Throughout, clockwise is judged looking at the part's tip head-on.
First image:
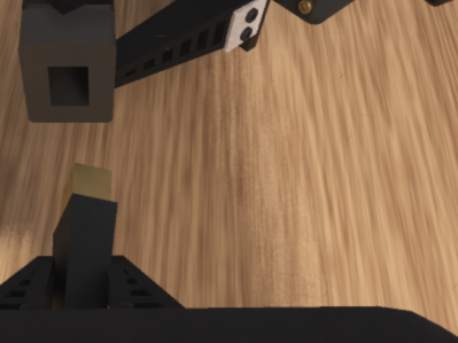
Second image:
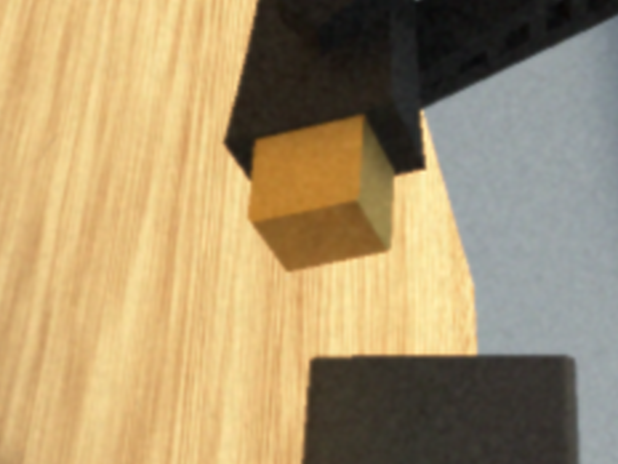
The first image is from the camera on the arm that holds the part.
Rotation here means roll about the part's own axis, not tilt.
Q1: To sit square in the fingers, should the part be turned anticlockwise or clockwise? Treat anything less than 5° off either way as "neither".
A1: Clockwise
